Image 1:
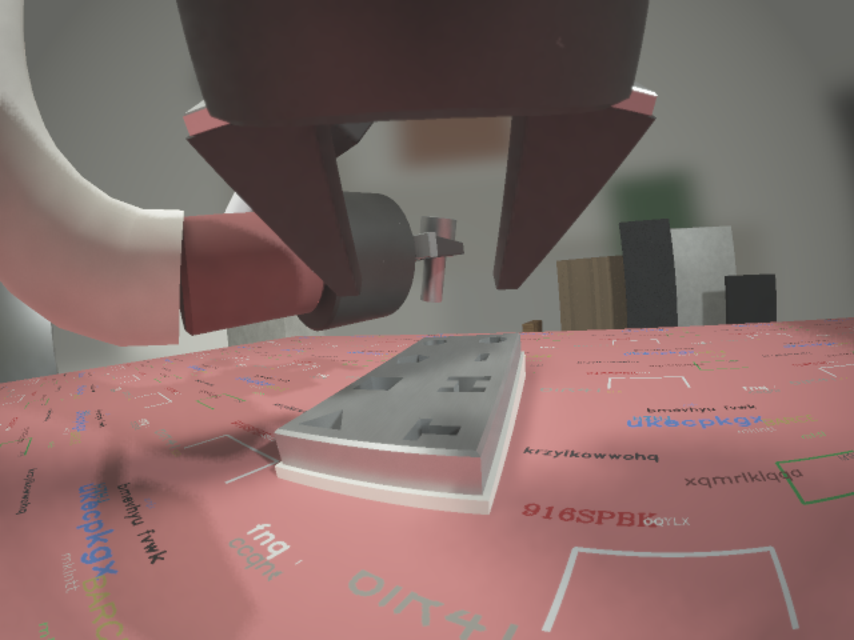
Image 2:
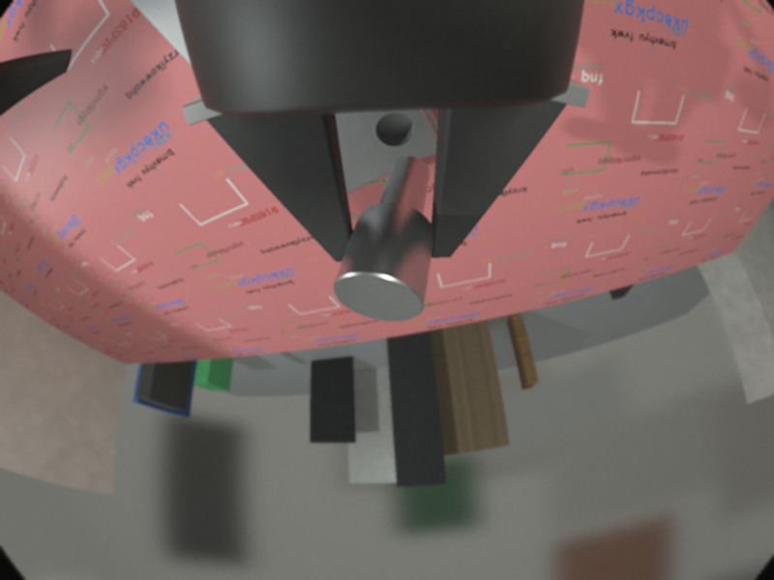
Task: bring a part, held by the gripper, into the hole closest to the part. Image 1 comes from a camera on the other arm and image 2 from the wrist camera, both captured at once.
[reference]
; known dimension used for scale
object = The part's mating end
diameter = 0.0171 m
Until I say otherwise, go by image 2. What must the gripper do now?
Swing the part's back end 13.1 degrees to the right and 2.2 degrees toward the viewer, pivoting on its tip. Move the part 4.8 mm to the left and 7.1 mm toward the viewer. Then slide it straight in.
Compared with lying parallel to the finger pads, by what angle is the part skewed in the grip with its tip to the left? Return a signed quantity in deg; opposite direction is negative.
-12.8
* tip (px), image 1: (431, 300)
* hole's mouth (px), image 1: (434, 342)
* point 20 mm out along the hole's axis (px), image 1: (431, 316)
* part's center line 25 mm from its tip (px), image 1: (434, 268)
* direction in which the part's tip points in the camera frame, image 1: [-0.09, 0.96, 0.25]
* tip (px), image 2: (410, 172)
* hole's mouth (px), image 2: (394, 130)
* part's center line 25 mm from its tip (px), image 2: (400, 210)
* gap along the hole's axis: 32.1 mm
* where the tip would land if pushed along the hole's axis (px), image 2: (405, 140)
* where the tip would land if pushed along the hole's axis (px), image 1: (435, 340)
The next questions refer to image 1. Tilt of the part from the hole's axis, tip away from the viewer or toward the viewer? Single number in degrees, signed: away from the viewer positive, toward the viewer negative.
6.8
